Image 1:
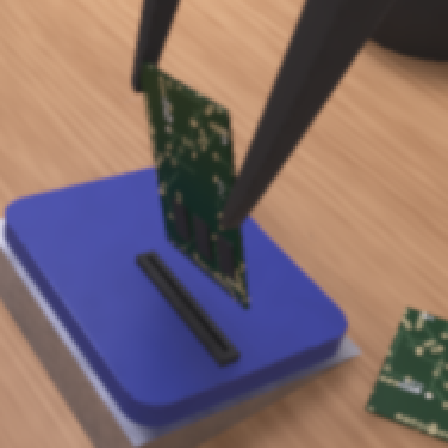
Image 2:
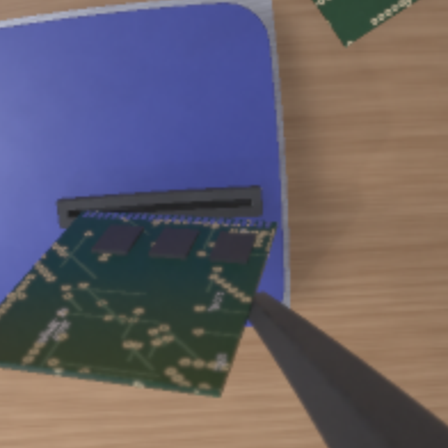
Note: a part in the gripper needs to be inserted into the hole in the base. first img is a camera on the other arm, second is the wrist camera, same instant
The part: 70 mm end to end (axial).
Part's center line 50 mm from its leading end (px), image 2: (114, 318)
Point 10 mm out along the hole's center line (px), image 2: (156, 215)
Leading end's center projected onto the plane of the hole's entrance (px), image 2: (178, 203)
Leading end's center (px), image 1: (205, 272)
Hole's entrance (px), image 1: (186, 301)
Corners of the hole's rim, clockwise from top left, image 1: (146, 257), (151, 255), (230, 350), (224, 352)
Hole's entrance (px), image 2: (158, 207)
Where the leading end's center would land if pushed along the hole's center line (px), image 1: (196, 311)

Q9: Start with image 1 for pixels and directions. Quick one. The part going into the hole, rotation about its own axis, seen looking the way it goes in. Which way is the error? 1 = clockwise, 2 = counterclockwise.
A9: 1

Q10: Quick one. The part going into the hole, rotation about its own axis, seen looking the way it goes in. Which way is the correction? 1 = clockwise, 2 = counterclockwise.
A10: 2

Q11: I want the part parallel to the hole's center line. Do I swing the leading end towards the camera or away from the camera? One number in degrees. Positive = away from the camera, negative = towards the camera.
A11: 3.0

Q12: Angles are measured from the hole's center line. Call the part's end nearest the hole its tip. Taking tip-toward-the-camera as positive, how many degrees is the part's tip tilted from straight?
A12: 3.0 degrees
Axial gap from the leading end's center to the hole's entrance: 18.5 mm

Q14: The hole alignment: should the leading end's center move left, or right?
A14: Left

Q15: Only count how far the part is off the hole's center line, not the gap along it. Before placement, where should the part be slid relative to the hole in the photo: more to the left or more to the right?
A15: It should be slid more to the left.
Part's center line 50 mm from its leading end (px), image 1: (188, 142)

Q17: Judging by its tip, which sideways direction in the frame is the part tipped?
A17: Right

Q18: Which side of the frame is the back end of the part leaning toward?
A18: Left
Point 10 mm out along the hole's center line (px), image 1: (190, 281)

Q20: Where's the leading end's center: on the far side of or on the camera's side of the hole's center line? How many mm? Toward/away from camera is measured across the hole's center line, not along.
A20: Camera's side, 3.7 mm

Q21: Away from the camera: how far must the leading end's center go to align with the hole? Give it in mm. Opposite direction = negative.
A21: 3.7
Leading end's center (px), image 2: (176, 218)
